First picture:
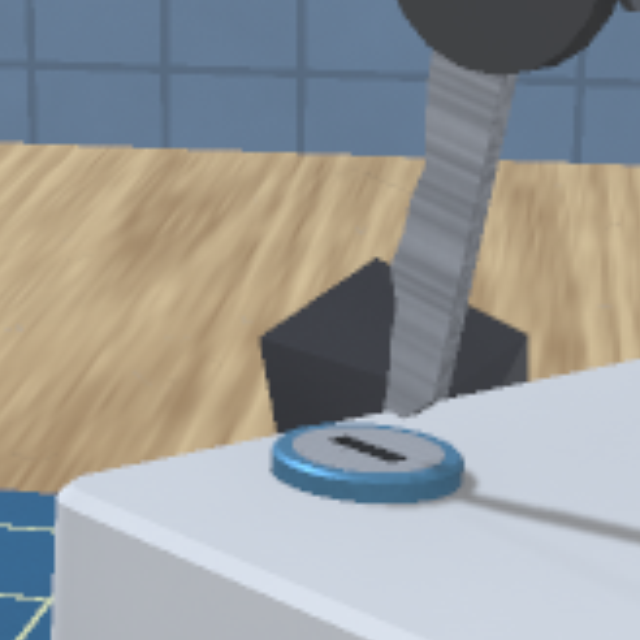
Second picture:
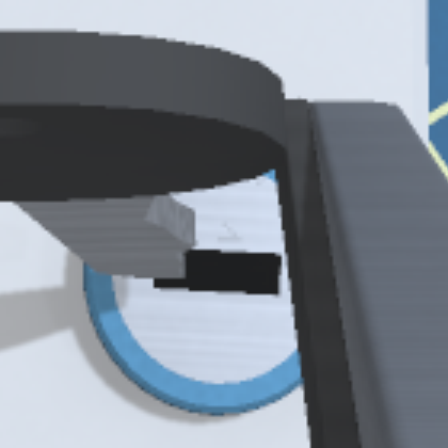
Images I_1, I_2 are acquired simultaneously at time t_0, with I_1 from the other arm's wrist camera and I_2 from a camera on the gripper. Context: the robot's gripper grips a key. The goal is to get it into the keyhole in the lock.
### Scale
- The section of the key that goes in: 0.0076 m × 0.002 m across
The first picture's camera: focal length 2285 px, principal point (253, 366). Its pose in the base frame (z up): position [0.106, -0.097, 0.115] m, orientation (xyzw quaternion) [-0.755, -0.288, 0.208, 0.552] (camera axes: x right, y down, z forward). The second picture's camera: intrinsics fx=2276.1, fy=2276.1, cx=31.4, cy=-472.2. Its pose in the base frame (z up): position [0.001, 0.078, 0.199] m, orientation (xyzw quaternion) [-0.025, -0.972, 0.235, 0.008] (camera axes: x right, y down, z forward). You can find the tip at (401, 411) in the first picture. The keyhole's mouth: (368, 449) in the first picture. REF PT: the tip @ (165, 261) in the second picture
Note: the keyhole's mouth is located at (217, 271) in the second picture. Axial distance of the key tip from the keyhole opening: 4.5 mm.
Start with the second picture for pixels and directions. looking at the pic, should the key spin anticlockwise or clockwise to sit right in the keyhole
clockwise

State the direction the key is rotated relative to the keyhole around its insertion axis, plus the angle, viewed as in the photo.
counterclockwise, 3.1°

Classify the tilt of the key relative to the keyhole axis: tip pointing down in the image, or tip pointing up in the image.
Down

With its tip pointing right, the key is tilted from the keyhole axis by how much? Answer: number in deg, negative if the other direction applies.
11.2
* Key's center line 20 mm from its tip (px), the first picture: (445, 199)
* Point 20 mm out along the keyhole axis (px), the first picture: (384, 229)
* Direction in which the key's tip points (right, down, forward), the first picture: [-0.16, 0.89, 0.42]
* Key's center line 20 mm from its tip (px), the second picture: (113, 208)
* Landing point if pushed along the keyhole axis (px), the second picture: (161, 268)
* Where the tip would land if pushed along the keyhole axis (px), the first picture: (397, 459)

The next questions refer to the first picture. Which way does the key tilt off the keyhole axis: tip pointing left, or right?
Left

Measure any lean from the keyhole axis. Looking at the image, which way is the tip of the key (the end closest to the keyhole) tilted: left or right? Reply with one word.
left
